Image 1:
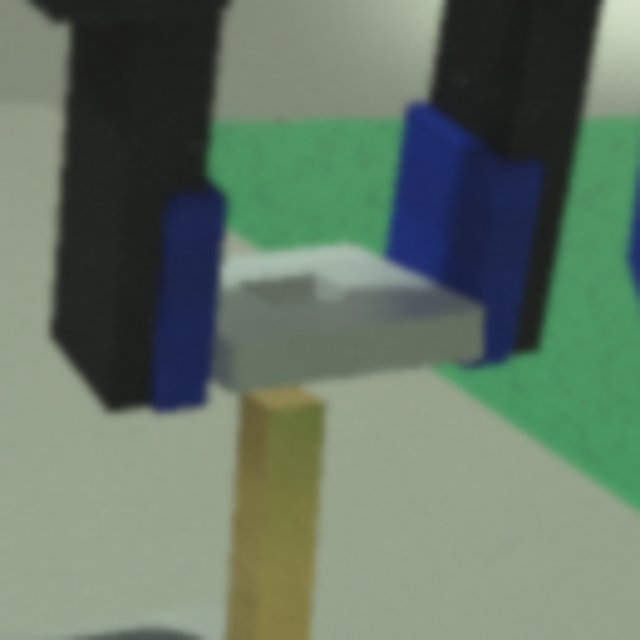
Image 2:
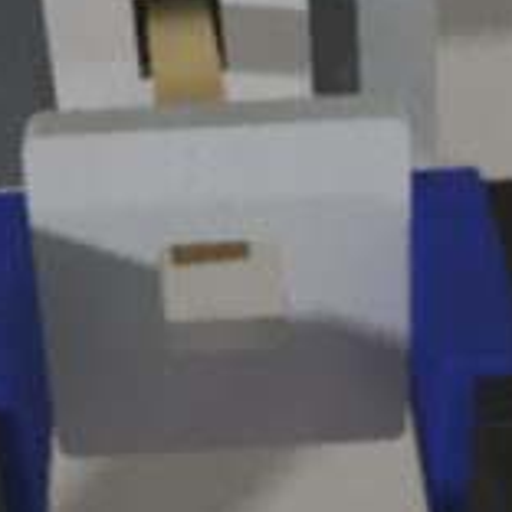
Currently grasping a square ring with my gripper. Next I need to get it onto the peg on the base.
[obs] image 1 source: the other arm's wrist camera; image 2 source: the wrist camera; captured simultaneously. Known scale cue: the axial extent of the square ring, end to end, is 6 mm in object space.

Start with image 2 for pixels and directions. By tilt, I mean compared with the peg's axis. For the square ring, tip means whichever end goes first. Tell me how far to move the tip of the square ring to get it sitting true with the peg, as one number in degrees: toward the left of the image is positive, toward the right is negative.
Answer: 3°
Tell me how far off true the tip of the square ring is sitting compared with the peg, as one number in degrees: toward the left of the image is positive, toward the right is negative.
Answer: -3°
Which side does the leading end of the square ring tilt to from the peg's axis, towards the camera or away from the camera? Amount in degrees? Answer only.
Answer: 0 degrees
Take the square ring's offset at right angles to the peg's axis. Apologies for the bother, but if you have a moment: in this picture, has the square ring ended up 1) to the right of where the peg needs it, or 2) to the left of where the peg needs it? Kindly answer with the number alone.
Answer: 1
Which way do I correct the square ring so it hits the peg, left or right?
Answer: left
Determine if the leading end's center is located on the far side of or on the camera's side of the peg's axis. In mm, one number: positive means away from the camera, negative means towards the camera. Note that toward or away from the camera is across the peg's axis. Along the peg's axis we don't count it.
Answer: 0.5
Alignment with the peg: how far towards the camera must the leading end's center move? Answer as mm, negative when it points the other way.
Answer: 0.5
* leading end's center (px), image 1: (295, 337)
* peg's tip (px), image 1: (283, 395)
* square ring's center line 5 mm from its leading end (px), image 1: (296, 296)
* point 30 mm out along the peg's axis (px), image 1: (299, 145)
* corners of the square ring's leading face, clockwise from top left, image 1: (115, 316), (349, 287), (487, 359), (230, 396)
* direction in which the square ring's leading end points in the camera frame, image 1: [-0.01, 0.97, 0.25]
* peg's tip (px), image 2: (208, 227)
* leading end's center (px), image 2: (223, 266)
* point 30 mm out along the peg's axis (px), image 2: (233, 397)
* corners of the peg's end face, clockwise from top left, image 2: (164, 196), (244, 187), (250, 258), (172, 266)
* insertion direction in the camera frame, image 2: [-0.08, -0.49, 0.87]
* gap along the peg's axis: 7.2 mm
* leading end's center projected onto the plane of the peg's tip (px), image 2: (217, 231)
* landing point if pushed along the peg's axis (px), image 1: (291, 396)
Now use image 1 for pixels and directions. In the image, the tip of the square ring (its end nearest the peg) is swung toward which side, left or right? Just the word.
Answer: right
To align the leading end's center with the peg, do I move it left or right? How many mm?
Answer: 1.0 mm left
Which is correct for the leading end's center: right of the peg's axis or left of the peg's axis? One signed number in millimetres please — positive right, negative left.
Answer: 1.0
